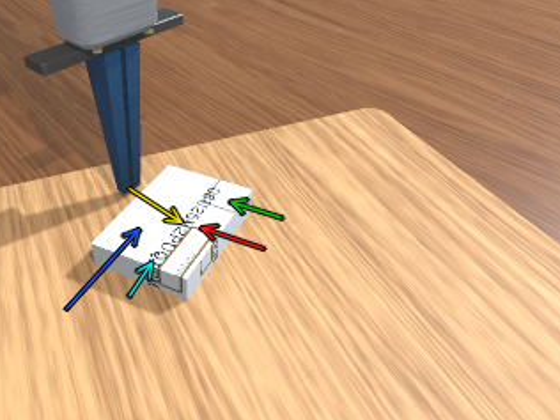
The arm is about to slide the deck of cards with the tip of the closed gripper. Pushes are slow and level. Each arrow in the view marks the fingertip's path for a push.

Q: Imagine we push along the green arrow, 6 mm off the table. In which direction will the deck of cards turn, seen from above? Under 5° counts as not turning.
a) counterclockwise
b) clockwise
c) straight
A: a
